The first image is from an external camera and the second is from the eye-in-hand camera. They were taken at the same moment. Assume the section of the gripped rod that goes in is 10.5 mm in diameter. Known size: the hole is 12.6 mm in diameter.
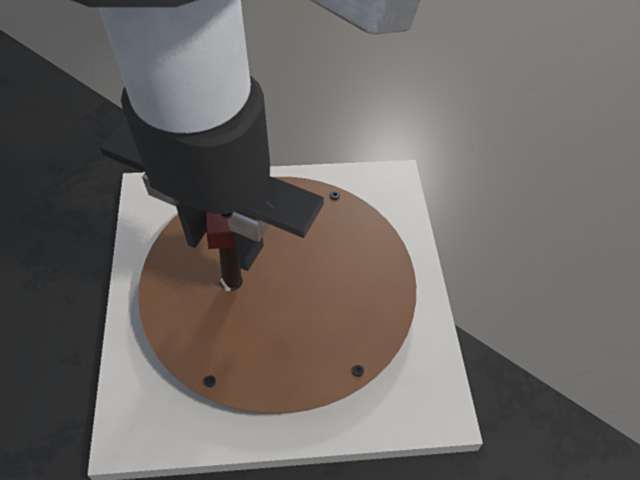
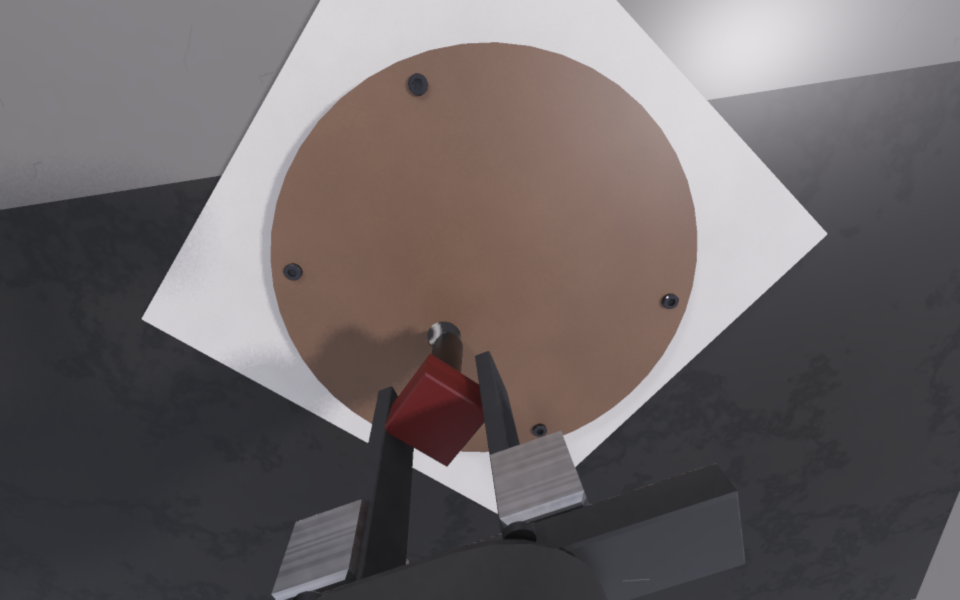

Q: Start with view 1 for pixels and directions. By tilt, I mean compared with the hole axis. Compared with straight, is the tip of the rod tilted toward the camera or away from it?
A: The tip is tilted 4° toward the camera.

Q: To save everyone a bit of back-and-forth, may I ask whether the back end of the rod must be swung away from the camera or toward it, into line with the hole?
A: Toward

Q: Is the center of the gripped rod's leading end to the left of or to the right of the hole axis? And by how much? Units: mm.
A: 0 mm

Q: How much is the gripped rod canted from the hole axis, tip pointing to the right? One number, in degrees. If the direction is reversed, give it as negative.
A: -2

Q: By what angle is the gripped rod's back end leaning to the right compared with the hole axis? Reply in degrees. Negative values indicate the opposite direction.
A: 2

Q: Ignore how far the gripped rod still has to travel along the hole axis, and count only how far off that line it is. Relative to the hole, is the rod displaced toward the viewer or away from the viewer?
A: Toward the viewer

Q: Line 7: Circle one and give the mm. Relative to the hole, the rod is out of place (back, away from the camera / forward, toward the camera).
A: Forward, toward the camera, 2 mm
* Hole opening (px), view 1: (231,281)
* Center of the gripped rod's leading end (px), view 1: (232,283)
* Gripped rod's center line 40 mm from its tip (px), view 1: (228,233)
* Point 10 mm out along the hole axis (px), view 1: (229,271)
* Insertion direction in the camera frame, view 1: [-0.03, 0.59, 0.81]
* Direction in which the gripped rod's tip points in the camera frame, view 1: [-0.05, 0.65, 0.75]
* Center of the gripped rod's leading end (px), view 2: (449,340)
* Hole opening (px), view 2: (443,336)
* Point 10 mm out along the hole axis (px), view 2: (443,349)
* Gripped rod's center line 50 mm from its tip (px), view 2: (437,418)
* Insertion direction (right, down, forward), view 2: [-0.05, -0.37, 0.93]
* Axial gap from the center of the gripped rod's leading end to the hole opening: 1 mm
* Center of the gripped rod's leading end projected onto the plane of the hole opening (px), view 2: (449,338)
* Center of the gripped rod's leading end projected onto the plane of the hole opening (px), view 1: (232,284)

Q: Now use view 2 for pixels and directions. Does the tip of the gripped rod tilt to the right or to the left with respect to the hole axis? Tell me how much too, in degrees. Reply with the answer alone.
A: Right, 3°

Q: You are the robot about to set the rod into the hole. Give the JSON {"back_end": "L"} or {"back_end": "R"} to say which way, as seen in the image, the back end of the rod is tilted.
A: {"back_end": "L"}
